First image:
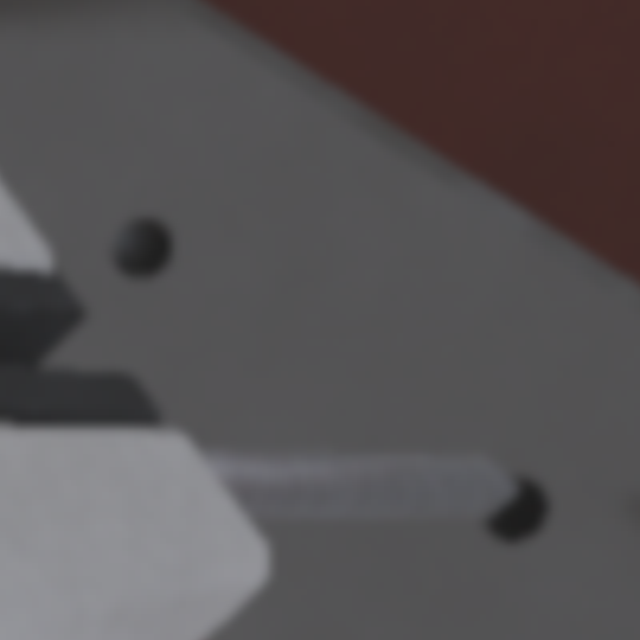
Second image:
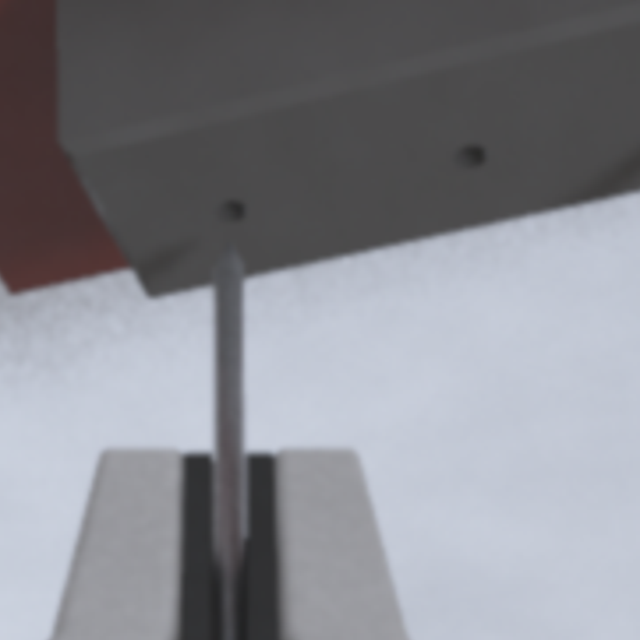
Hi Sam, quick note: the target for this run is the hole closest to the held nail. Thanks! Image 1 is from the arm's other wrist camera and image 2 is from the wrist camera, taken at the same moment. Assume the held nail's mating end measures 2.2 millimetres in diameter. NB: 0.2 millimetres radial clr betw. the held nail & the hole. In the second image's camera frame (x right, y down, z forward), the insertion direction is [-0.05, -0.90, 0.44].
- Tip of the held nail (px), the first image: [515, 488]
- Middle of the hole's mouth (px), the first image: [514, 509]
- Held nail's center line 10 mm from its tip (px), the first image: [386, 486]
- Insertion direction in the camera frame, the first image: [0.38, 0.23, 0.90]
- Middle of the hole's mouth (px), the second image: [231, 211]
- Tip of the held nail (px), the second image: [229, 242]
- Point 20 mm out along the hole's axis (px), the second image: [245, 435]
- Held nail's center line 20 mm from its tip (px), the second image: [229, 411]
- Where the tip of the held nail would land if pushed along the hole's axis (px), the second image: [227, 216]
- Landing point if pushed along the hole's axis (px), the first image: [530, 505]
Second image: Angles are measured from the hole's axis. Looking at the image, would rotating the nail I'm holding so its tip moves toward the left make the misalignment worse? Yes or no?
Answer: No
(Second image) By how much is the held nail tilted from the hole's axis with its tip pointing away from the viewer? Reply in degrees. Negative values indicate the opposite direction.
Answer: +18
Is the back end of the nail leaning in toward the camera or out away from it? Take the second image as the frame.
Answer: toward
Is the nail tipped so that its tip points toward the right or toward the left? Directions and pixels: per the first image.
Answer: Its tip points toward the right.
